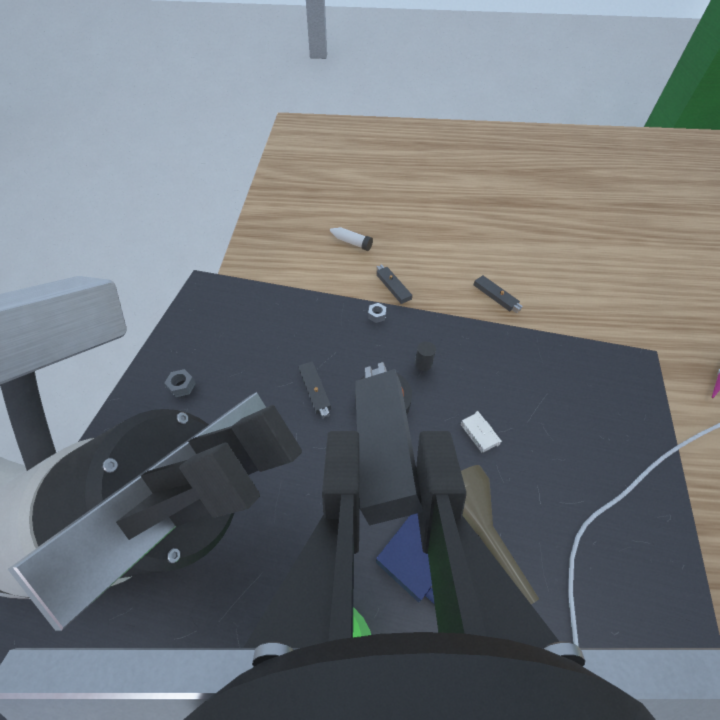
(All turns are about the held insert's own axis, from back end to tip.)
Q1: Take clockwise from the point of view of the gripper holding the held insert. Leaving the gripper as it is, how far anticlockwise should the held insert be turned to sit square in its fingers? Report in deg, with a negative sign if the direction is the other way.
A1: -20.0

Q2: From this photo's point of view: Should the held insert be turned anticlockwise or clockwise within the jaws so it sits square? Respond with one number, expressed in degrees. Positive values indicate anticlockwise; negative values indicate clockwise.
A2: -20.0

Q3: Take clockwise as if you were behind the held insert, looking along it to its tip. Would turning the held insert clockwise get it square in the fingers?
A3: yes
